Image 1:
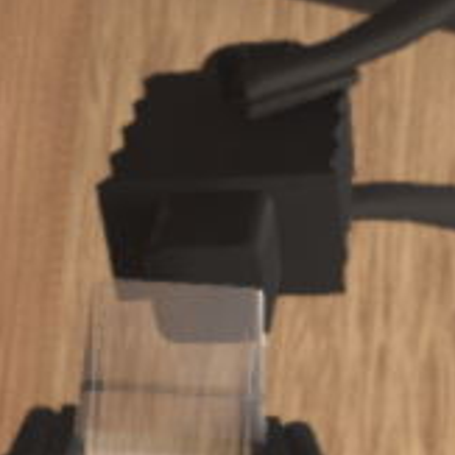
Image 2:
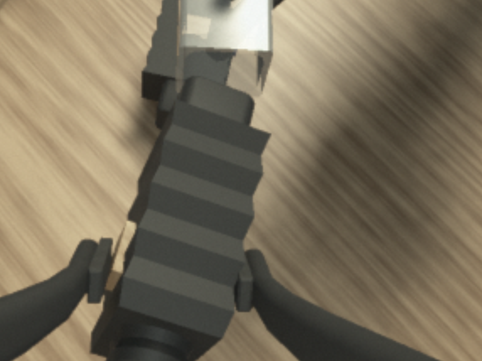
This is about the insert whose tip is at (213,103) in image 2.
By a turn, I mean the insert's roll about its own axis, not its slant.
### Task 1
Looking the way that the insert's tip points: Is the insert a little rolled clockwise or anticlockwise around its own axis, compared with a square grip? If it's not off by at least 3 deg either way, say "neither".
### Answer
clockwise

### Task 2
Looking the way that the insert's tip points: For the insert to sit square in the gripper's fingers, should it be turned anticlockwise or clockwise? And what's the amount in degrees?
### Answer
12.7 deg anticlockwise

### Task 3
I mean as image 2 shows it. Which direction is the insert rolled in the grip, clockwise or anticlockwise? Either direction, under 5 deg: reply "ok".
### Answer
clockwise

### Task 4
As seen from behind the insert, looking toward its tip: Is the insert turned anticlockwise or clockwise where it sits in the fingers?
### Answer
clockwise
